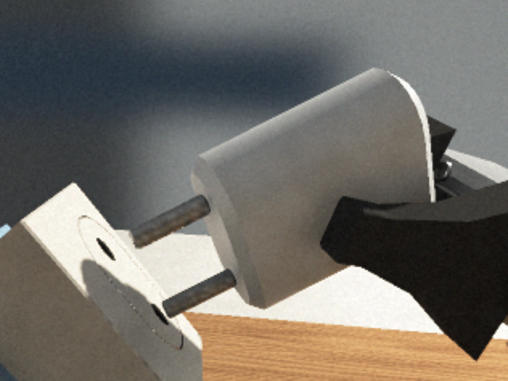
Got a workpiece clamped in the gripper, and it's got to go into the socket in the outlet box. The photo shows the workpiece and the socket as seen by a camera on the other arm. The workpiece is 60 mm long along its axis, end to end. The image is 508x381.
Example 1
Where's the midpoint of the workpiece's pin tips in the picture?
(149, 277)
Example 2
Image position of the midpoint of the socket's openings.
(133, 282)
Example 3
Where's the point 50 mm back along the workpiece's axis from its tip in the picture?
(362, 170)
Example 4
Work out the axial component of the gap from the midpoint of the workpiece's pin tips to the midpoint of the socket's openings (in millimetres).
6 mm
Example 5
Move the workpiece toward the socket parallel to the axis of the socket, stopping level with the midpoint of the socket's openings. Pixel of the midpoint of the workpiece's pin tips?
(128, 293)
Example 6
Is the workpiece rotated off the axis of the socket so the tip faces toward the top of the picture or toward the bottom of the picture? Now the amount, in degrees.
Up, 11°
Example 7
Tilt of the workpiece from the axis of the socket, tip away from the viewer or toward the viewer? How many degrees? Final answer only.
Toward, 14°
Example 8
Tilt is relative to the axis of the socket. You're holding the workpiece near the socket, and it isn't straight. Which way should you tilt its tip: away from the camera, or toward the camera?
away
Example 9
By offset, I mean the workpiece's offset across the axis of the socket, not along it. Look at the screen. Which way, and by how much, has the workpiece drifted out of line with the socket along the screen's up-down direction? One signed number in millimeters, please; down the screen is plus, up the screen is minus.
+1 mm
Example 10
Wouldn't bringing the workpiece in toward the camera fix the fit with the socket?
No
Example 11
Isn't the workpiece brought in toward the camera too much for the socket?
Yes
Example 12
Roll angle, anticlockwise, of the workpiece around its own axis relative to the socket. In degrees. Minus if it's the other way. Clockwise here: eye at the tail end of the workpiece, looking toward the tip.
+22
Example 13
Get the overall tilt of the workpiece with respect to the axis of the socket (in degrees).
18°
